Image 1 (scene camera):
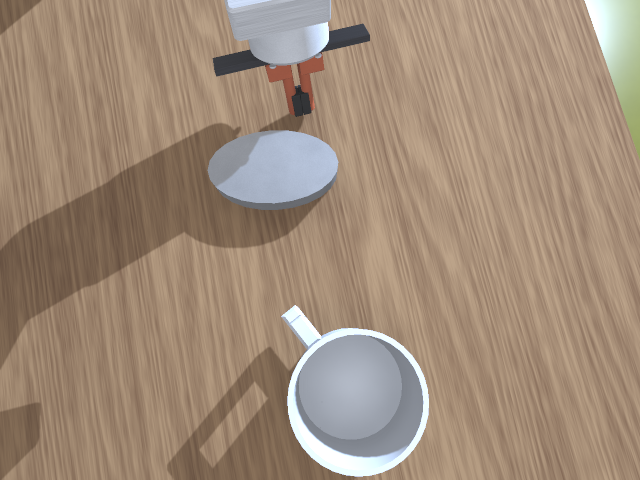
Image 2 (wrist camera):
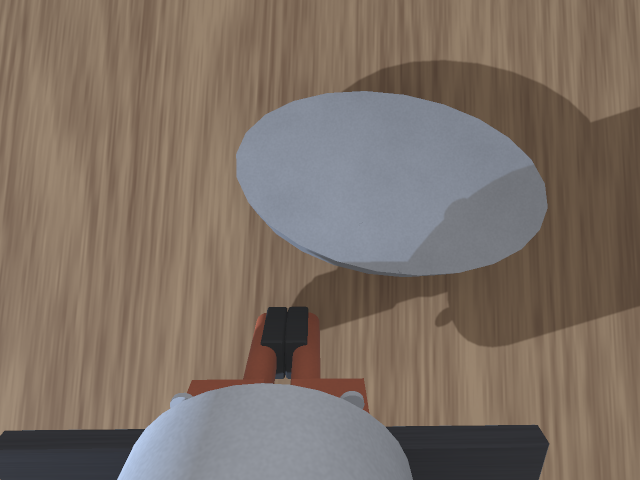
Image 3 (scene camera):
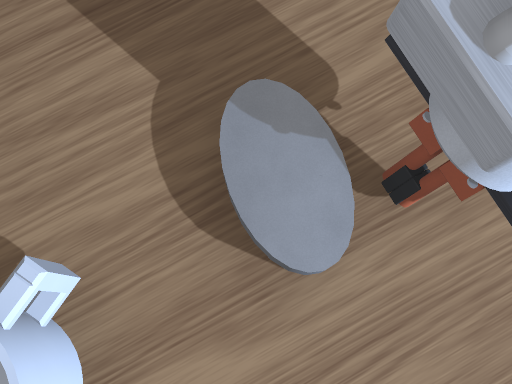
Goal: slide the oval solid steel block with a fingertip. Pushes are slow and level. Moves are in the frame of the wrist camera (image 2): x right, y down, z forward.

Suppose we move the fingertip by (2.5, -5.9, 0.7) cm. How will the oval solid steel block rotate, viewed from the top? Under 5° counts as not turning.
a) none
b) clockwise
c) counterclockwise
b
